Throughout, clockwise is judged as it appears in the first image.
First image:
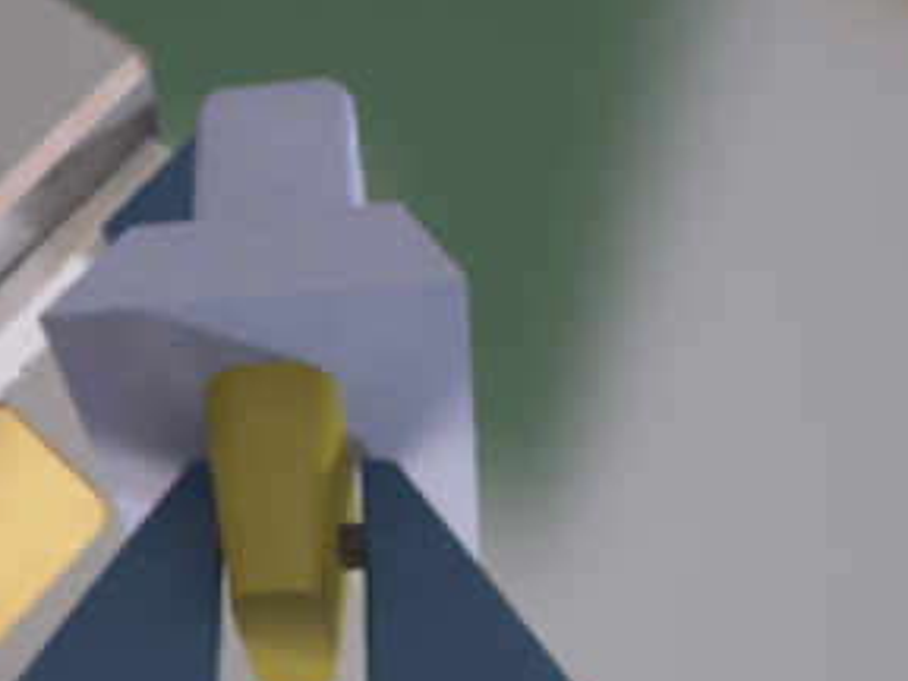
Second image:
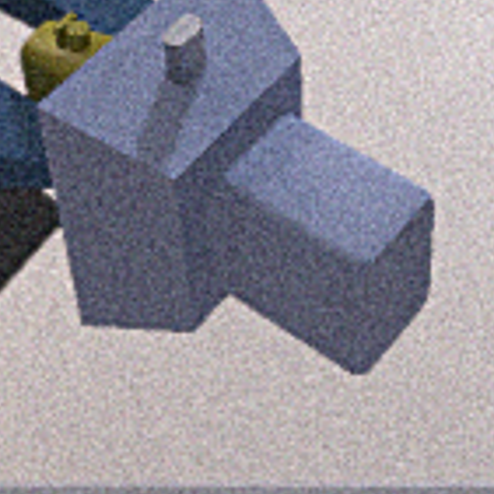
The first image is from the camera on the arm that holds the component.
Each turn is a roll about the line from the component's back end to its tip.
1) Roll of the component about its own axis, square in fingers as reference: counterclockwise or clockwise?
Counterclockwise
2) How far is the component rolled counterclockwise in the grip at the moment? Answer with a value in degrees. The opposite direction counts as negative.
8
